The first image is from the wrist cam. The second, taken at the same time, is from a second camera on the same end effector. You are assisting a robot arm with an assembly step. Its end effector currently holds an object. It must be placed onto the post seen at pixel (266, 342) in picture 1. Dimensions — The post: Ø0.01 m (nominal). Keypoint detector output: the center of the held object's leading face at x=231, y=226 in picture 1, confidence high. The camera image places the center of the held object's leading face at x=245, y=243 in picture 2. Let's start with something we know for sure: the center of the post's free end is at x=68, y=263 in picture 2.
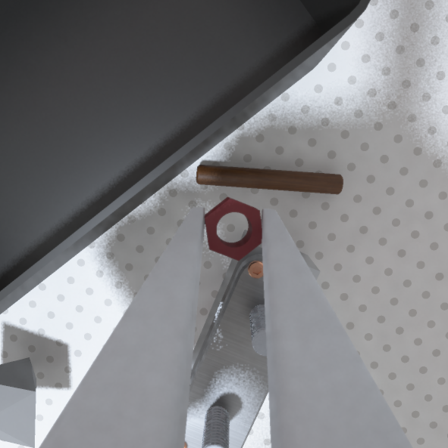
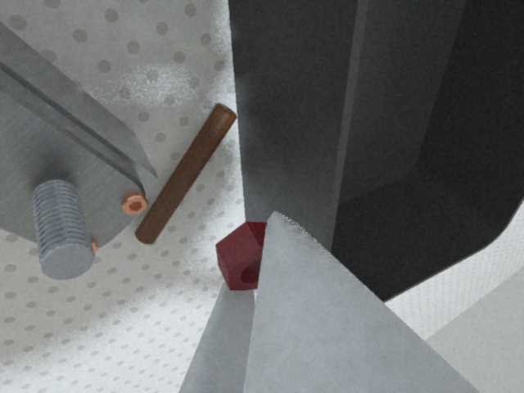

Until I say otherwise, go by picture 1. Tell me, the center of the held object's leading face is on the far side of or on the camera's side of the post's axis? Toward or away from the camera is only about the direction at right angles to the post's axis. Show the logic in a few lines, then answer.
Picture 1: leading end at x=231, y=226, post at x=266, y=342
Picture 2: leading end at x=245, y=243, post at x=68, y=263
Let g be the gap along the axis, d the offset away from picture 1's camera, and s the offset to the right in picture 1
s ≈ -6.6 mm
In picture 1 it looks -35.7 mm out along the axis: 0.43 g + 0.9 d + 0.05 s = -35.7
In picture 2 it looks 4.8 mm out along the axis: 0.72 g - 0.21 d + 0.66 s = 4.8
Solving: g = 1.1 mm, d = -39.8 mm
=> Camera's side
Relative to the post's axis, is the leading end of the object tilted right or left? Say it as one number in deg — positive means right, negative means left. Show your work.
Leading end at x=231, y=226
10 mm back along its center line: x=235, y=230
If it were straight, that would be at x=231, y=231
The difference has a component of 3.7 px right
At about 3.51 px/mm, that's 3.7 / 3.51 = 1.1 mm
Its tail end leans asin(1.1 / 10) = 6° that way, so its leading end points left
=> -6
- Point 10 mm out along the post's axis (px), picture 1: x=269, y=357
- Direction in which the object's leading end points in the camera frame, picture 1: [-0.06, -0.12, 0.99]
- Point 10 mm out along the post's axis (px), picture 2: x=76, y=302
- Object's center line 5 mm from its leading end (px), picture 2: x=254, y=258
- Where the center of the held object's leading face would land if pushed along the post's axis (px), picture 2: x=244, y=240
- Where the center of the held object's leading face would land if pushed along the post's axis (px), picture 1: x=231, y=225
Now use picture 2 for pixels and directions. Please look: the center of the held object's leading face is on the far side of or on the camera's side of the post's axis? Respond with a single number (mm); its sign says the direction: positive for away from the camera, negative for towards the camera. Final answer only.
17.3
